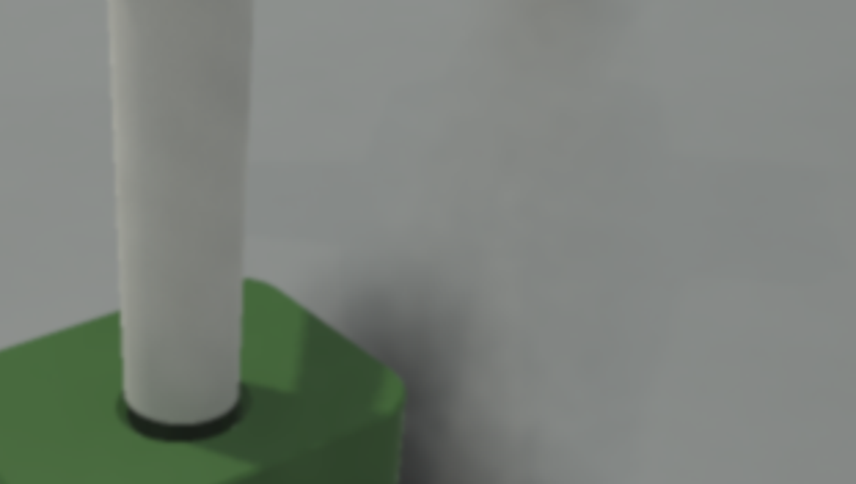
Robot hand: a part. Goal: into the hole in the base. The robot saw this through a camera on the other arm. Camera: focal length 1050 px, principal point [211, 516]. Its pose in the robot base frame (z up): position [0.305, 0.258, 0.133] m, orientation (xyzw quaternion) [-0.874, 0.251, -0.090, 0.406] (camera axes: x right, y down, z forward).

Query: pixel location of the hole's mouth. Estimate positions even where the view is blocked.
[183, 402]
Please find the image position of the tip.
[181, 390]
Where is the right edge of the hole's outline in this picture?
[241, 397]
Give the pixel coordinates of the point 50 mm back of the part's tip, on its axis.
[181, 94]
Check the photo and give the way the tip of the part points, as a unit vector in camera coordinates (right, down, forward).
[-0.02, 0.76, 0.65]
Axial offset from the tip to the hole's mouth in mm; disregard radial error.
2.3 mm
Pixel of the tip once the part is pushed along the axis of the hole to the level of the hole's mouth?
[182, 401]
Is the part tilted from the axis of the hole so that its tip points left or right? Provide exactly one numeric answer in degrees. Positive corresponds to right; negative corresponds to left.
-4
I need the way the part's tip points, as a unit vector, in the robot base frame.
[-0.06, 0.03, -1.00]
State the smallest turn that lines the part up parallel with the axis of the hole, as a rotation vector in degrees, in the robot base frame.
[-1, -3, 0]
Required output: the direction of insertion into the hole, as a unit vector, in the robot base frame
[0.00, 0.00, -1.00]
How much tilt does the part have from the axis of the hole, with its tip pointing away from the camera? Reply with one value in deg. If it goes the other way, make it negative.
0
